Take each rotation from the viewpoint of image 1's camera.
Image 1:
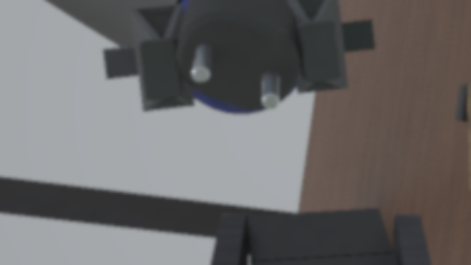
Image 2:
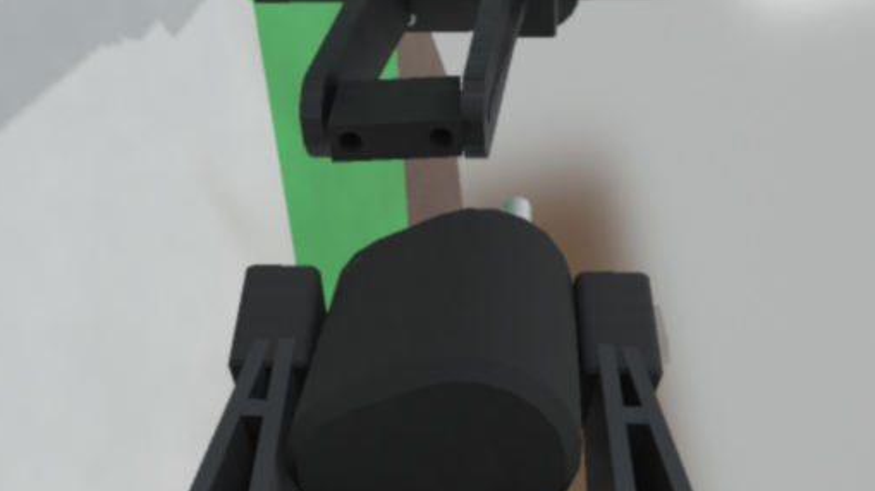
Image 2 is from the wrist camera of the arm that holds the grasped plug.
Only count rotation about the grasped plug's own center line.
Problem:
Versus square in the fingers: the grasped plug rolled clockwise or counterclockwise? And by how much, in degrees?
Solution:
Clockwise, 28°
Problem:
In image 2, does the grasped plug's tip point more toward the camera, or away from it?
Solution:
Away
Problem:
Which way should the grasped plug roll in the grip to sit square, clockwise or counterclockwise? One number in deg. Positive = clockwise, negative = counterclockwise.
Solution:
-28
